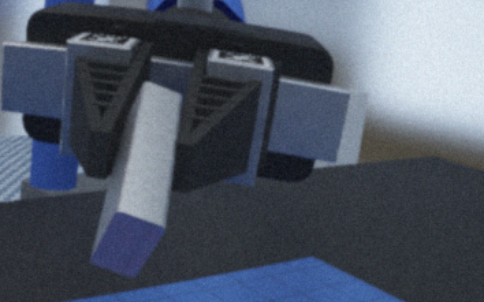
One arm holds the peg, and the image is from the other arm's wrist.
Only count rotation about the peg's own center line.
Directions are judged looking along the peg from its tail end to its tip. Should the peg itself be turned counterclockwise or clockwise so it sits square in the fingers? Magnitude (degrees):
clockwise, 18°
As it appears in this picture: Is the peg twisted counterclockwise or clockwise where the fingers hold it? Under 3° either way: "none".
clockwise
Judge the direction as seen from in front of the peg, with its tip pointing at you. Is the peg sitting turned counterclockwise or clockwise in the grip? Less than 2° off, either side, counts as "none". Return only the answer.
clockwise
